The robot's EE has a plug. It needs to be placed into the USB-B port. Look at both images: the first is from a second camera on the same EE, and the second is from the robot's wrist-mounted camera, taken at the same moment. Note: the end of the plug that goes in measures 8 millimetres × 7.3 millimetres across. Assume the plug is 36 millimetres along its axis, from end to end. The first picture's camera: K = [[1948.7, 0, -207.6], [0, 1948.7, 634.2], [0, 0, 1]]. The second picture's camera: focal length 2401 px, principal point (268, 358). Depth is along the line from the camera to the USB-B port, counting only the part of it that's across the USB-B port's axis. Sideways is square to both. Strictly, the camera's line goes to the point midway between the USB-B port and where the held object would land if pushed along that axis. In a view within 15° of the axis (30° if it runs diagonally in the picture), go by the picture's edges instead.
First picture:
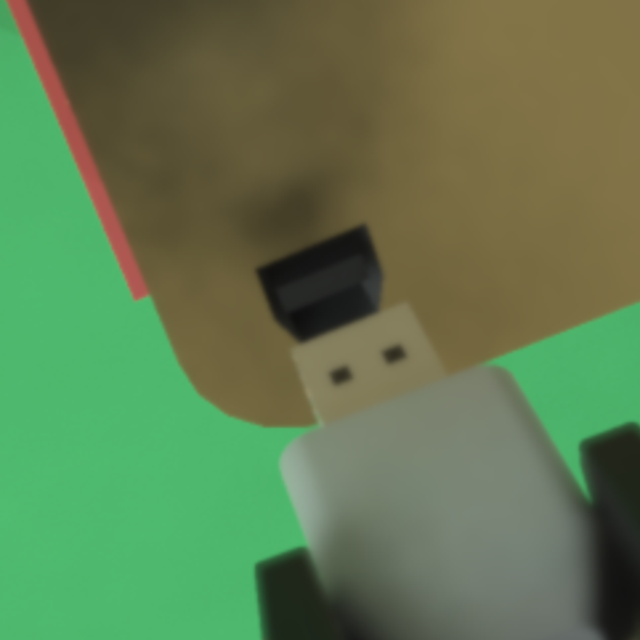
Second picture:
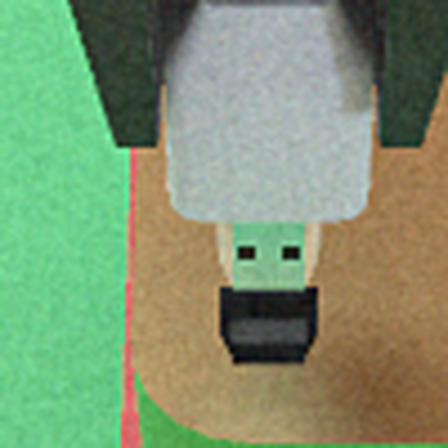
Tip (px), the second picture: (268, 252)
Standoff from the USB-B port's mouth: 12 mm
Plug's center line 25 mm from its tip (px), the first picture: (464, 578)
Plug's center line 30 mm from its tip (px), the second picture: (268, 22)
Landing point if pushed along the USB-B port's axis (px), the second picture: (268, 325)
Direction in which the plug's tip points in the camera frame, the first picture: [0.00, -0.60, 0.80]
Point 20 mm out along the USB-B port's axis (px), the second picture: (268, 194)
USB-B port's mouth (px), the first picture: (325, 288)
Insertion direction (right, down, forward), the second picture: [0.00, 0.49, 0.87]
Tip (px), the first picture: (362, 366)
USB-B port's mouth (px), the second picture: (268, 325)
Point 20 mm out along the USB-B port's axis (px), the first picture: (393, 430)
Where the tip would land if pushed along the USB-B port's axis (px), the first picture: (325, 288)
